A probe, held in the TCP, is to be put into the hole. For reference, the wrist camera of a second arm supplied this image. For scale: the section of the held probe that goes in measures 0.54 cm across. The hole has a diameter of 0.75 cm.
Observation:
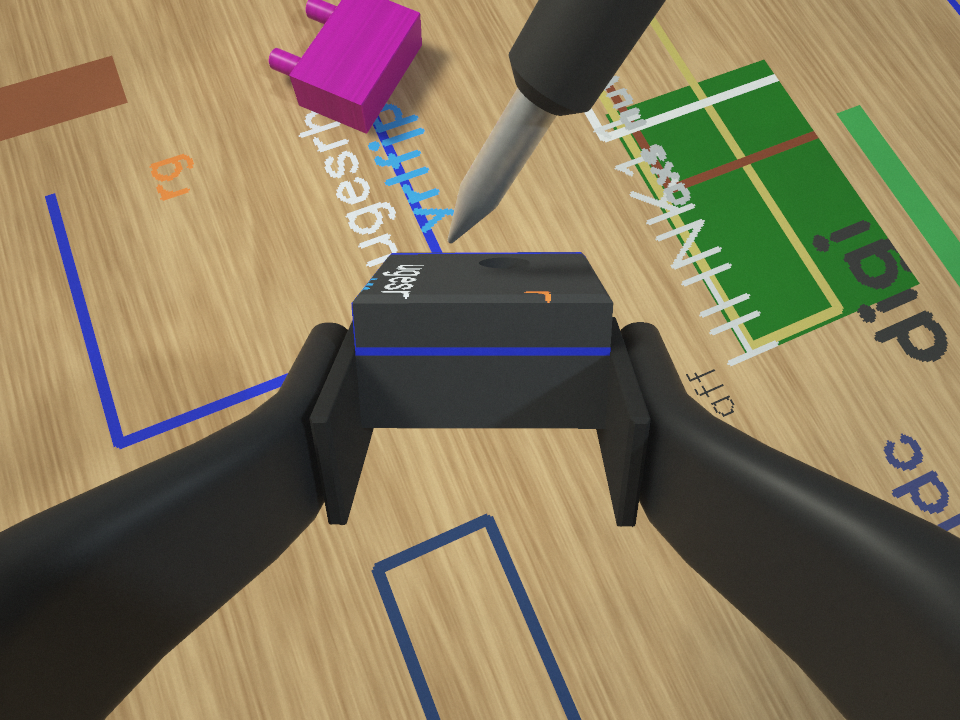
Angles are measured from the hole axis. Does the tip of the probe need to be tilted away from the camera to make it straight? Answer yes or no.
no
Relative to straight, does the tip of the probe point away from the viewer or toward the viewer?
away
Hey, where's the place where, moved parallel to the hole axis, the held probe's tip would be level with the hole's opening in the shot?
(450, 275)
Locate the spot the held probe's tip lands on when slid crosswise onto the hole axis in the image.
(504, 231)
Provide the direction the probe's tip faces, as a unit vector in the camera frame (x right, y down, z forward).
[-0.49, 0.60, 0.63]
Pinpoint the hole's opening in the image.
(504, 262)
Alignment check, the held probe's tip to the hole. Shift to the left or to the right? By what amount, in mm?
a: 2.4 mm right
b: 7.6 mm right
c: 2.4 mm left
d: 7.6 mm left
b
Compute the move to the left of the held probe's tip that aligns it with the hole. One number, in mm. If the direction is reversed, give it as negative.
-7.6
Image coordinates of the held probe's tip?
(449, 241)
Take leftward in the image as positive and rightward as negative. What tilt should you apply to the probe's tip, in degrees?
-29°
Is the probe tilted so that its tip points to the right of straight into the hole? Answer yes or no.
no
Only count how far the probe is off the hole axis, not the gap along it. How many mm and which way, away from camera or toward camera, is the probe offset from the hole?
7.6 mm toward the camera.
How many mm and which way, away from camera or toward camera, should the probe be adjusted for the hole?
7.6 mm away from the camera.
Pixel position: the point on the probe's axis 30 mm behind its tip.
(580, 32)
